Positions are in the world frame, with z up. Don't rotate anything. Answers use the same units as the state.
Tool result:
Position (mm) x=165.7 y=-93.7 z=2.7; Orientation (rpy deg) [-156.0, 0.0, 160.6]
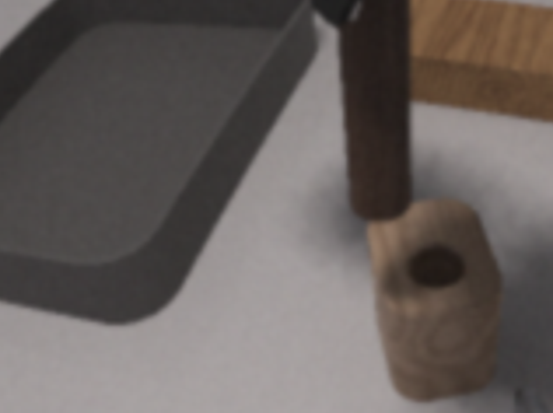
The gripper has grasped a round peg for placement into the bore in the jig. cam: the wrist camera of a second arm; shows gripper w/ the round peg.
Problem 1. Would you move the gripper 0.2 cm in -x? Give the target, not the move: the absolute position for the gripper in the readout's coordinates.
x=163.7 y=-93.7 z=2.7
